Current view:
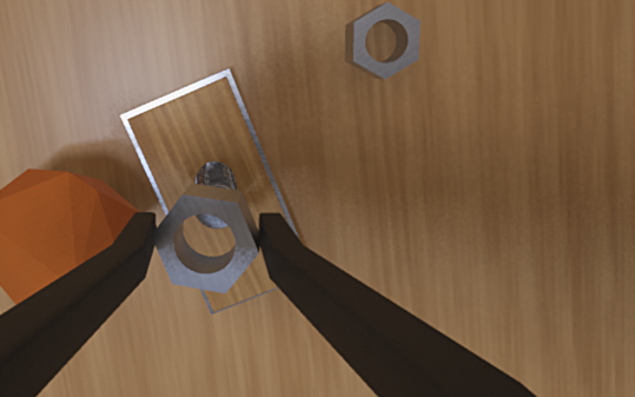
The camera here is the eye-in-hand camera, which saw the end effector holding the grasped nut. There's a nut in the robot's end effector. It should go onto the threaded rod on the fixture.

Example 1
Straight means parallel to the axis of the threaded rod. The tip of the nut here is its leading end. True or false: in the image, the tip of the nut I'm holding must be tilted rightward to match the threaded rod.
False
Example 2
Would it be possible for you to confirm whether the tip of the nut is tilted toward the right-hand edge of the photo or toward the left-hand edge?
It is tilted toward the right-hand edge.
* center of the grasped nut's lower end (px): (211, 229)
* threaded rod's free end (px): (216, 207)
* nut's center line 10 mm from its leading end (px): (206, 240)
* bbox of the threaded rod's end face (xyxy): [194, 186, 238, 228]
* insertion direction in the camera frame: [0.00, -0.17, 0.98]
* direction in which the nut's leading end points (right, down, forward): [0.15, -0.17, 0.97]
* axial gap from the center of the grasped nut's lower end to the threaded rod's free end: 20.4 mm
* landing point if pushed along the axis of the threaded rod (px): (210, 210)
